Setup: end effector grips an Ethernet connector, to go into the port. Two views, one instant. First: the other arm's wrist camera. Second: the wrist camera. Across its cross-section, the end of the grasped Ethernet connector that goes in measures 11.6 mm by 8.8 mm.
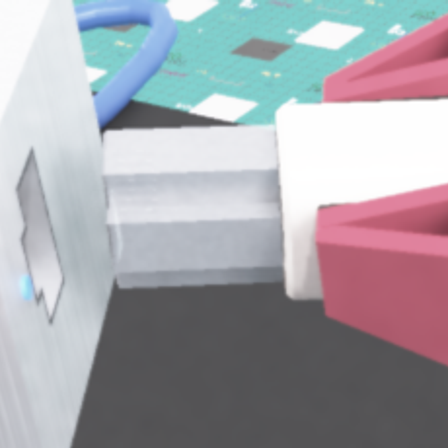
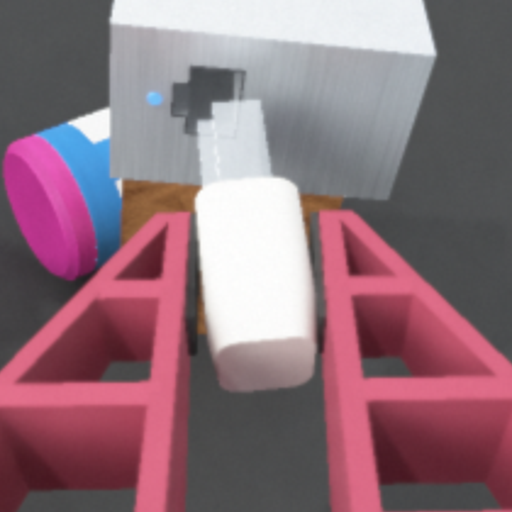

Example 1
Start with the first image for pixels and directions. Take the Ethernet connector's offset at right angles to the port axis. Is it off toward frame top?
Yes
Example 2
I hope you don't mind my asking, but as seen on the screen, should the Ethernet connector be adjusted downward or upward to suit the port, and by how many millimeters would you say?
Downward, 1.8 mm
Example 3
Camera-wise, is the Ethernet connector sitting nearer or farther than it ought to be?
farther
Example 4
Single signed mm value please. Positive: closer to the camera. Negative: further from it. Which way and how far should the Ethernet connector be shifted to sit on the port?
2.8
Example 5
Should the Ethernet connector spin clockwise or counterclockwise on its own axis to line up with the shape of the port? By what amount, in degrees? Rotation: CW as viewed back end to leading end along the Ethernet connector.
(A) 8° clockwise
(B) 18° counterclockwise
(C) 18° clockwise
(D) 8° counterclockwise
A
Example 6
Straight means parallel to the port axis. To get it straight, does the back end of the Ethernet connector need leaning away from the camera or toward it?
Toward the camera
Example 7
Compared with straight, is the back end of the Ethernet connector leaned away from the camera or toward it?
Away from the camera
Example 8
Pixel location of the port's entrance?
(41, 237)
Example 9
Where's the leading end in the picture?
(110, 210)
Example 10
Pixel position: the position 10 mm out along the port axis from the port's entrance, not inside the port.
(155, 230)
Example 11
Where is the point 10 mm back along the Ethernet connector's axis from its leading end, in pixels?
(224, 206)
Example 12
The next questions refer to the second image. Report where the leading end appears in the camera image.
(236, 129)
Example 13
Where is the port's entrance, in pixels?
(213, 103)
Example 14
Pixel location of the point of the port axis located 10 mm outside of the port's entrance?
(212, 149)
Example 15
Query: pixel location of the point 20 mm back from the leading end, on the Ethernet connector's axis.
(251, 242)
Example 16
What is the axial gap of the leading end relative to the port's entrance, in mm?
5.7
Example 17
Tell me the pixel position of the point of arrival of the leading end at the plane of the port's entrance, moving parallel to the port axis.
(236, 103)
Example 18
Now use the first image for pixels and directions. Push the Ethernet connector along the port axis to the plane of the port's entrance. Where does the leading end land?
(46, 215)
